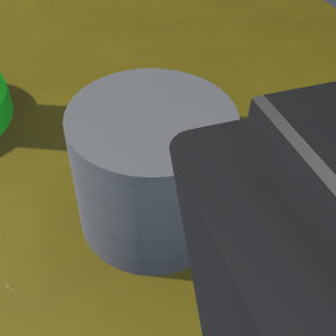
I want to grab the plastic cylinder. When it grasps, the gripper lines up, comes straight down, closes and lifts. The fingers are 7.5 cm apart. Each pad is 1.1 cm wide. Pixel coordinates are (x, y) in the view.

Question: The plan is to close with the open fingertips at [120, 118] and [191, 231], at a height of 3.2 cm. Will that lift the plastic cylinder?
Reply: Yes
